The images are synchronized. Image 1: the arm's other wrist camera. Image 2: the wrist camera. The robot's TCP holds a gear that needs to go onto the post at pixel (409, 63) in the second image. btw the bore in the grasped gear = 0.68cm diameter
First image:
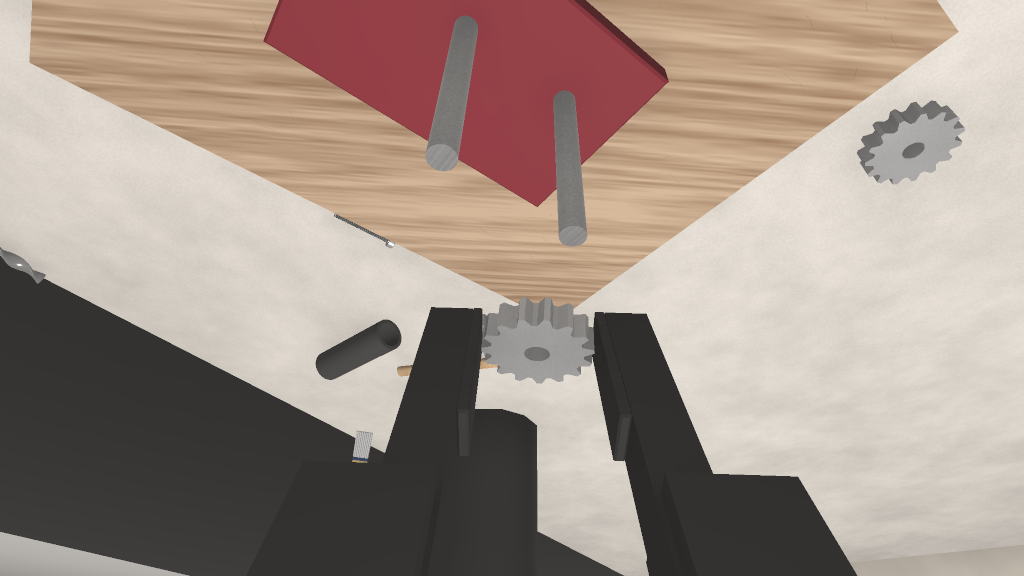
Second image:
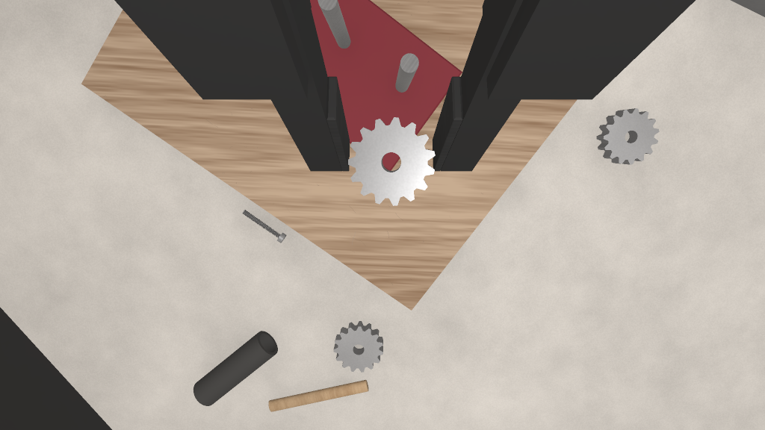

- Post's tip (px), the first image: (573, 236)
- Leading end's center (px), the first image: (538, 331)
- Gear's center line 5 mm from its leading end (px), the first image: (537, 347)
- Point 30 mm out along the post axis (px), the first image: (580, 346)
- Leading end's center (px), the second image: (391, 161)
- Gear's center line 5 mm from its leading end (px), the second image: (391, 162)
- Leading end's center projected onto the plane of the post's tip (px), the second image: (391, 160)
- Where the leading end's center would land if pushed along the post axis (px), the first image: (538, 324)

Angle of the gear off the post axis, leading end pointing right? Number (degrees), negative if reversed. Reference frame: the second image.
3

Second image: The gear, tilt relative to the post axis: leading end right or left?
Right

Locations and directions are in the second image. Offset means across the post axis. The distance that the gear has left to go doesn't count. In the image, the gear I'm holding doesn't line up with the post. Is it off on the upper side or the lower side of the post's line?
lower

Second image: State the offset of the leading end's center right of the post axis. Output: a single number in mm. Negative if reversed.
-6.1

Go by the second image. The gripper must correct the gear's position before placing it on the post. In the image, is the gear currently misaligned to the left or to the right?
To the left
